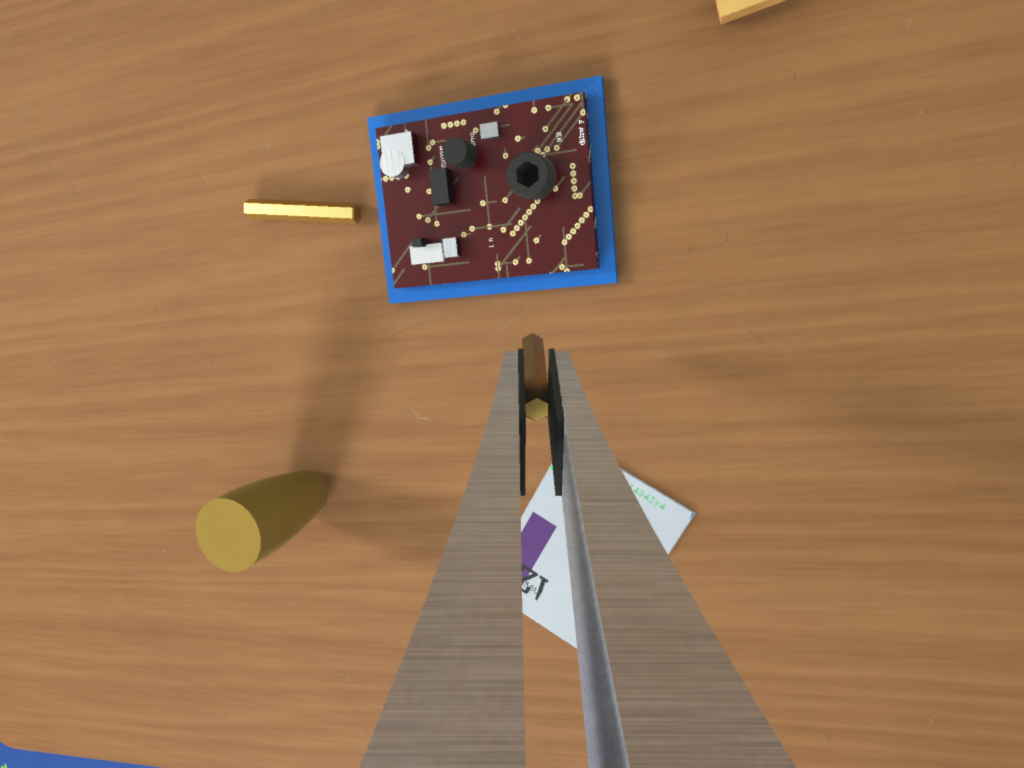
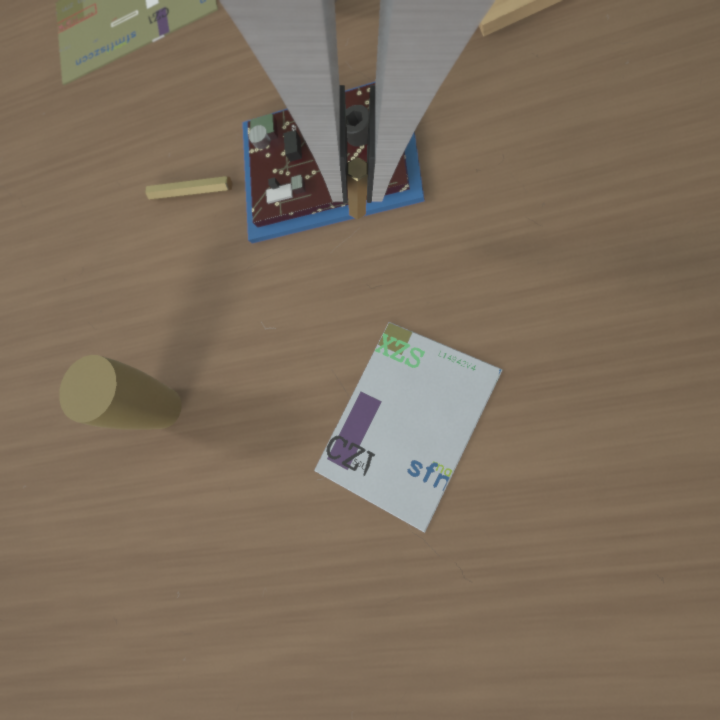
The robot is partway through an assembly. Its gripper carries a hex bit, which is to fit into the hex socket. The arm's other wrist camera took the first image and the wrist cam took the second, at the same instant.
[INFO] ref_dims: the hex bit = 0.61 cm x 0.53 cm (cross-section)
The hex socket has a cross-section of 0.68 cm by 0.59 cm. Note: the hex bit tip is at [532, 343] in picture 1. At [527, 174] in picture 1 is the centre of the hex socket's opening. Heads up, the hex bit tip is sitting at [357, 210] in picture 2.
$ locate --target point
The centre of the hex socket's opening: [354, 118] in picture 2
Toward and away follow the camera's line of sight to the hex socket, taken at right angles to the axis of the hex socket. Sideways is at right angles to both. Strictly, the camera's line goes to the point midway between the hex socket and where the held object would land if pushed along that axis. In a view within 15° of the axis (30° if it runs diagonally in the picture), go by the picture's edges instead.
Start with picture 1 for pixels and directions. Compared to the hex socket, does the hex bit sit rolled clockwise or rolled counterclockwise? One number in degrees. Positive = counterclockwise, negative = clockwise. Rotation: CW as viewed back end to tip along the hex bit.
-8
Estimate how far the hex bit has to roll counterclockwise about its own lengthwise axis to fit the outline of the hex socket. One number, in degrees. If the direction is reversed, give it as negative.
8
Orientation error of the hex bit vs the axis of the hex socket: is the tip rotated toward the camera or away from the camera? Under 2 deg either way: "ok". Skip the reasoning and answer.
away
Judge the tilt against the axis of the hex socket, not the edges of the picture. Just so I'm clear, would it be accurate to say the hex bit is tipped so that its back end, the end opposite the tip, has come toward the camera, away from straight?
Yes
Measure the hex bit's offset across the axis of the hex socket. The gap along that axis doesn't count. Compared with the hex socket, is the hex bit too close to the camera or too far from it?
Too close
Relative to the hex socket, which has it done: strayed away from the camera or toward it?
toward
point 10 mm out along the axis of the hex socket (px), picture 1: [516, 169]
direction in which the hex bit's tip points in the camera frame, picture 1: [0.00, -0.40, 0.92]
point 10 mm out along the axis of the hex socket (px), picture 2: [345, 99]
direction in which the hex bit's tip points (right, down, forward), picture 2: [0.00, 0.00, 1.00]
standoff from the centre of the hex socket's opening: 10.5 mm
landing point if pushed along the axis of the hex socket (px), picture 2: [366, 225]
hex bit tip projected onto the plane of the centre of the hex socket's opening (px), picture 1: [542, 339]
